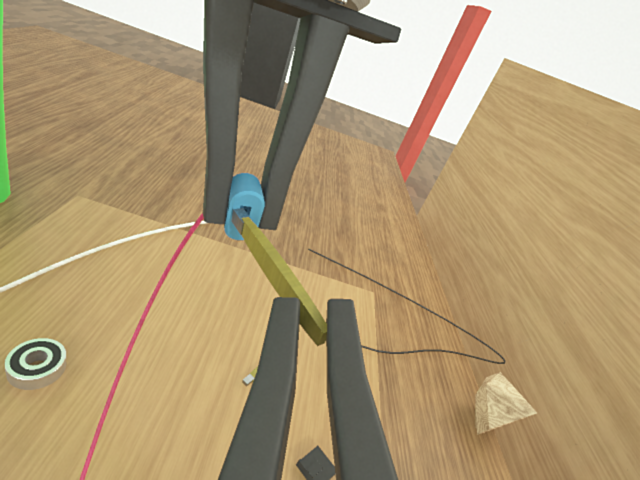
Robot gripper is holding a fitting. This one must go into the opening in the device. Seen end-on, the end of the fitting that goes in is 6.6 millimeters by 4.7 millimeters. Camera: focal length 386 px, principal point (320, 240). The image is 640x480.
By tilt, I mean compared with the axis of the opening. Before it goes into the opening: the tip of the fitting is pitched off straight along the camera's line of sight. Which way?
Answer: Toward the lens
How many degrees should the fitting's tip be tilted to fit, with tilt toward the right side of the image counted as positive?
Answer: 19°
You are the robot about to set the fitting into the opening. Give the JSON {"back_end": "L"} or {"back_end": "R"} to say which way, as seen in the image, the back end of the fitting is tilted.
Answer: {"back_end": "R"}
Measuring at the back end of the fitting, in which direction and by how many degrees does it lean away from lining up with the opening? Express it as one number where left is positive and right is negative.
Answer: -19°
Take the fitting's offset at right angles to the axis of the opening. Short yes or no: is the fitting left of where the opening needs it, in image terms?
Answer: Yes
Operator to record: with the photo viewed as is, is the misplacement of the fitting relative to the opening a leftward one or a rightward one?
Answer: Leftward
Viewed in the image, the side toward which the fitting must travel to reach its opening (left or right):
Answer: Right
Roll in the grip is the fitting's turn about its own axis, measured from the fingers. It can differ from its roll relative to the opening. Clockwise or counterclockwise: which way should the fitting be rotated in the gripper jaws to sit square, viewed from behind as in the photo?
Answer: Counterclockwise
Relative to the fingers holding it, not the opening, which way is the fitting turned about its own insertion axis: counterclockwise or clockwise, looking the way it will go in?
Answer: Clockwise
